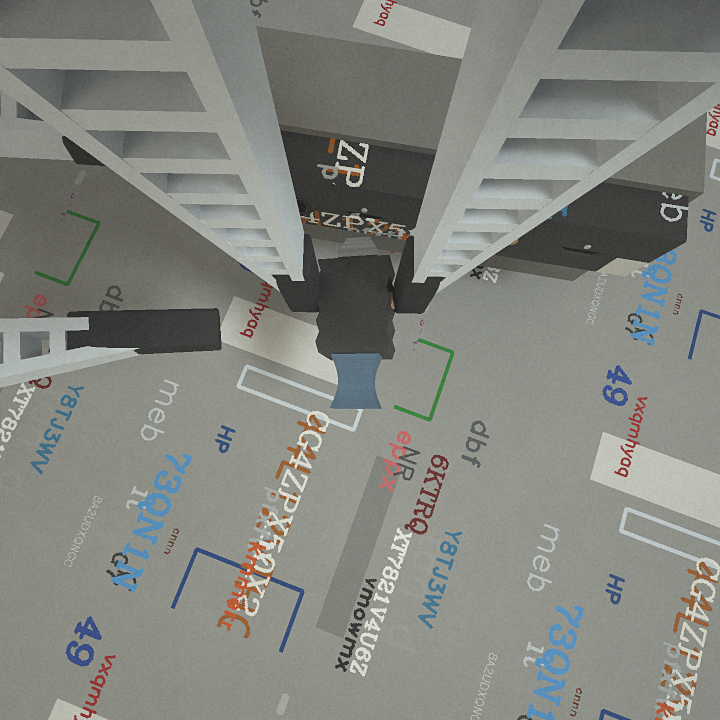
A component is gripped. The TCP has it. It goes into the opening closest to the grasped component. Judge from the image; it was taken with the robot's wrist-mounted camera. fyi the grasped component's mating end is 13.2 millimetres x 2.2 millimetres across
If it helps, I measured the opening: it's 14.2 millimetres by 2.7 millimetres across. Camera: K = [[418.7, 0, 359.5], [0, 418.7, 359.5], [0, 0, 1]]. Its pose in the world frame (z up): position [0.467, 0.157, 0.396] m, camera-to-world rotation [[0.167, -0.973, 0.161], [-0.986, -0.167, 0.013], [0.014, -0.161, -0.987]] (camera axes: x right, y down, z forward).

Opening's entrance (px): [364, 216]
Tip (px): [358, 238]
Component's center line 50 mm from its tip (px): [356, 388]
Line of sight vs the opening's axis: 62.1°
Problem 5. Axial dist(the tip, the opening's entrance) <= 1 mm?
No
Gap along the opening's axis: 1.1 cm
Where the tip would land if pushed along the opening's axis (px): [363, 209]
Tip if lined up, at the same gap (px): [359, 245]
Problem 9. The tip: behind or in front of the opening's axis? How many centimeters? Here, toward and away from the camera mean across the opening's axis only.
In front, 0.5 cm
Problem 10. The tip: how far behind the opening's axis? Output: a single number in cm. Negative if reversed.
-0.5
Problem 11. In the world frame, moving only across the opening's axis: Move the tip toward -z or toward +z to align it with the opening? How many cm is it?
-z, 0.5 cm
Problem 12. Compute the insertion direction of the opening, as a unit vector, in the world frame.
[1.00, 0.00, 0.00]
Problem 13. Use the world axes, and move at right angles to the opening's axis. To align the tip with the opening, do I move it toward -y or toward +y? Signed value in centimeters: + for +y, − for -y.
0.0
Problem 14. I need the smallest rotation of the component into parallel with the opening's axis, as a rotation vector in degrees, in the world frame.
[0, 0, -9]
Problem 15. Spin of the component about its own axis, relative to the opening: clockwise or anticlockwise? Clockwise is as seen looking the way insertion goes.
Anticlockwise
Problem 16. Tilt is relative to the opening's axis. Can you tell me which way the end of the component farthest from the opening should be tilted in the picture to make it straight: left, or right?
Left
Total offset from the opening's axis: 0.5 cm
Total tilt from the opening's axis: 9.0°
